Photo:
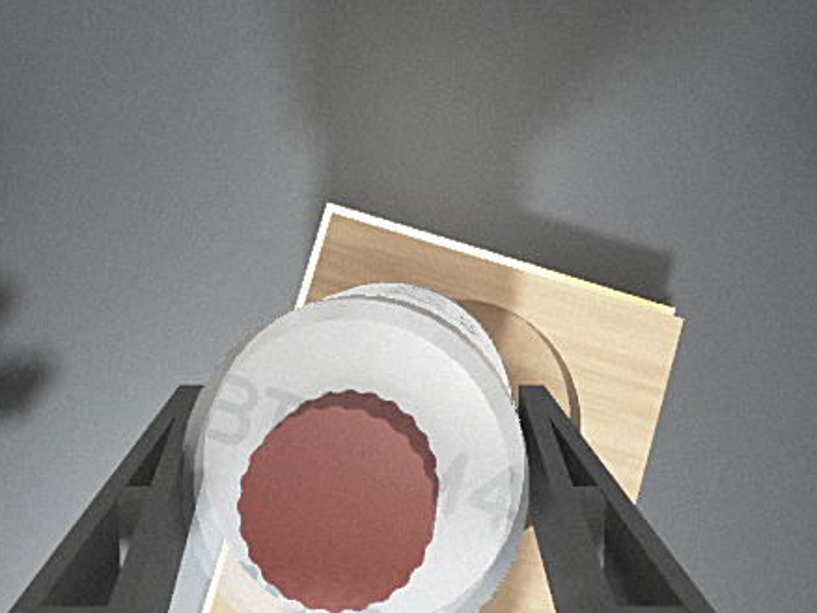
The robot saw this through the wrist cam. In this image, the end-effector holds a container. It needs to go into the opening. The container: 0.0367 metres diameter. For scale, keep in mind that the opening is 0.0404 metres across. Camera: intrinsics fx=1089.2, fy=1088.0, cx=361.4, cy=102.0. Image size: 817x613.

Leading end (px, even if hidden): [392, 397]
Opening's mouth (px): [459, 422]
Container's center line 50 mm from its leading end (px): [362, 457]
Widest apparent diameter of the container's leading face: 210 px
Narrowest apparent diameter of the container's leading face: 202 px
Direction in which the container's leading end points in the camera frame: [0.10, 0.13, 0.99]
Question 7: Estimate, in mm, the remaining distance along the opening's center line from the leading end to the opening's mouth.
Unclear when looking along the axis: about 0 to 12 mm. A look from the side would settle it.
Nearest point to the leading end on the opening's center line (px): [463, 430]
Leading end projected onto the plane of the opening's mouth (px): [391, 390]
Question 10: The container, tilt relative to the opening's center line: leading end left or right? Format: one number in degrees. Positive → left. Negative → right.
-5.6
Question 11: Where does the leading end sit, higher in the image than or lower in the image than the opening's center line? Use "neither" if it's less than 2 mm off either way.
Higher
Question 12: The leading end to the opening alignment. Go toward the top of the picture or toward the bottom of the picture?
Down
